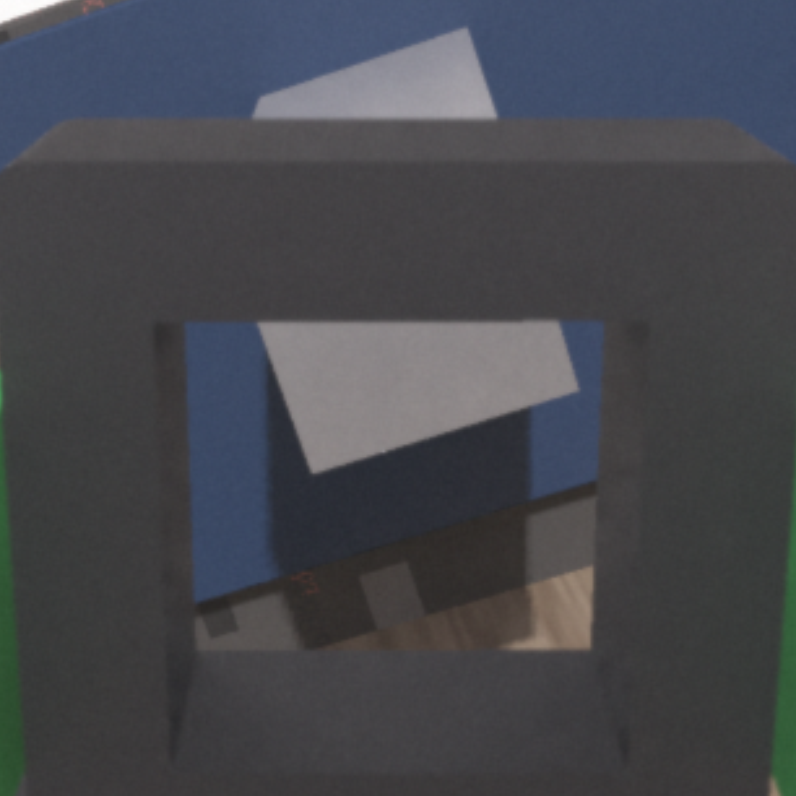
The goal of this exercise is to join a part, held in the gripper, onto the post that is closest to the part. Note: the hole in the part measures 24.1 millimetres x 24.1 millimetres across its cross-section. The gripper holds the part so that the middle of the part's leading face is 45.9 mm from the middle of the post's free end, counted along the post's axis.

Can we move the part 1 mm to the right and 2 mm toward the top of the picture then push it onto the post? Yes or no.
No. That move goes the wrong way. Swing the part's back end 2 degrees toward the bottom of the picture, pivoting on its leading end. Turn it 18 degrees anticlockwise, as seen from its back end. Move the part 1 mm to the right and 2 mm toward the bottom of the picture. Then push it straight on.
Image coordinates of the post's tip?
(401, 302)
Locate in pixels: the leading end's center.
(394, 460)
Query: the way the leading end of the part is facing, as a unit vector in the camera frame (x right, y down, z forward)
[-0.01, -0.35, 0.94]
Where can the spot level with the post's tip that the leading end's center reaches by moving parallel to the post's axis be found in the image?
(390, 277)
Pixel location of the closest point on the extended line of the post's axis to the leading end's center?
(408, 492)
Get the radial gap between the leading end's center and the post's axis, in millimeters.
2 mm
